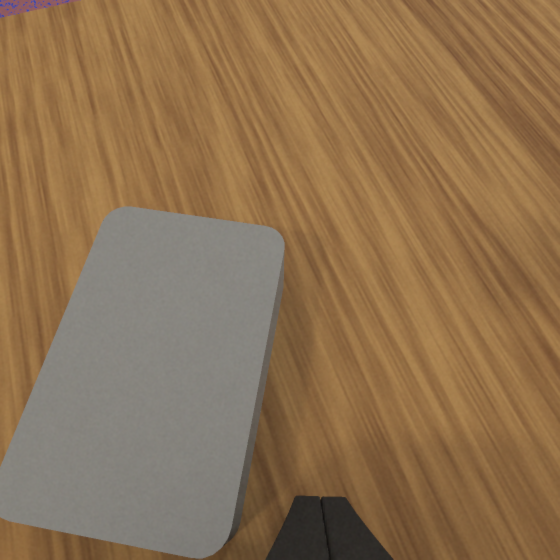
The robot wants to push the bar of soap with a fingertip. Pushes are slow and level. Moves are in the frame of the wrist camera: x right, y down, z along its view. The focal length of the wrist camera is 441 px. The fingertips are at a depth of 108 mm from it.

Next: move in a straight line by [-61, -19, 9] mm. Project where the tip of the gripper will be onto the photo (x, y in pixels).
[87, 427]

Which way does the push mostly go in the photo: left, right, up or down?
left

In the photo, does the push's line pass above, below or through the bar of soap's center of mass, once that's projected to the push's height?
Below it

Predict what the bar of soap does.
It slides, and turns clockwise by about 50° (seen from above).
